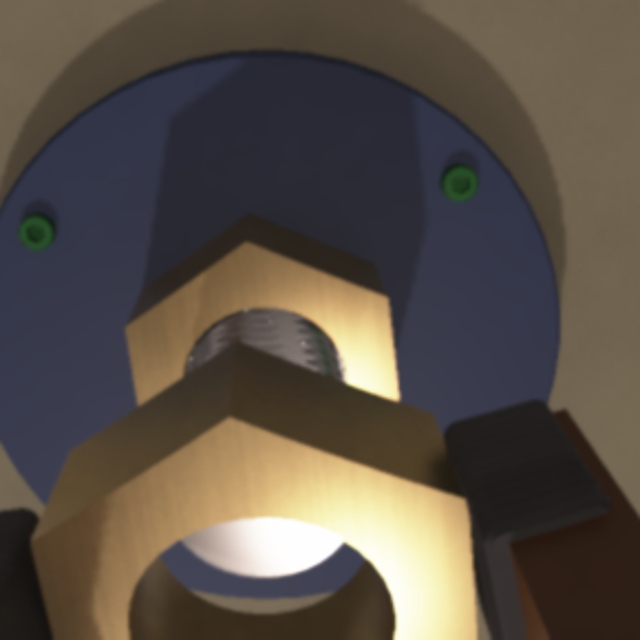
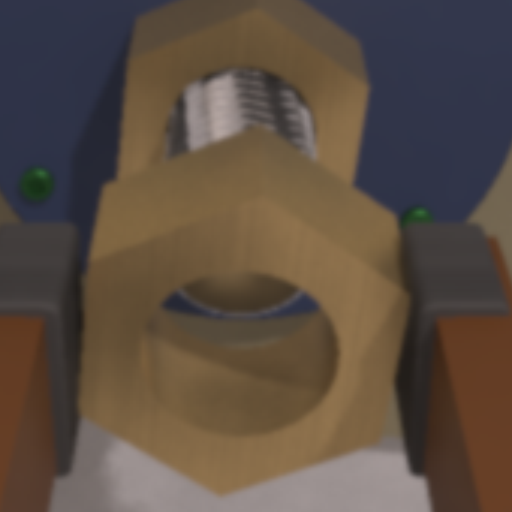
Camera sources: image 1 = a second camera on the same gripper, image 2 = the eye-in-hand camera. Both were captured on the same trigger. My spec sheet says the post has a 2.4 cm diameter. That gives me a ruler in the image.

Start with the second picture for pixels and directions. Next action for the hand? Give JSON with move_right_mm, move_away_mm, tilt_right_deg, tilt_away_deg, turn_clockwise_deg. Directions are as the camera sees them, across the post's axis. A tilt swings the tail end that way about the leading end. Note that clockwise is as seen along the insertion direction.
{"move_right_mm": 0.1, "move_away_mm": -0.1, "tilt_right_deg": 0, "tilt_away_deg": 0, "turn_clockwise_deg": 0}
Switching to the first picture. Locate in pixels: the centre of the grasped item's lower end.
[263, 524]
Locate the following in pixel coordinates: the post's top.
[263, 498]
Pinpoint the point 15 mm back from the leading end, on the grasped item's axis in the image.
[262, 598]
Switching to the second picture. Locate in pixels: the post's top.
[241, 247]
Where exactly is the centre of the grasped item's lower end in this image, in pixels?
[240, 272]
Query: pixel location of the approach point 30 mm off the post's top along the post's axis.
[241, 370]
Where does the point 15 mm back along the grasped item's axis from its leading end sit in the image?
[240, 333]
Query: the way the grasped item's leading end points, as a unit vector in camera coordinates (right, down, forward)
[0.00, -0.46, 0.89]
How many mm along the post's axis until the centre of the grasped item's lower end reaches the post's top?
7 mm
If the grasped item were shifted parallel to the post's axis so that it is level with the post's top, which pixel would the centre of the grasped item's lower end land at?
[240, 248]
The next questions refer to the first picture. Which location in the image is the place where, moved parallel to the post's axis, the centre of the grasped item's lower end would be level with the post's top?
[263, 497]
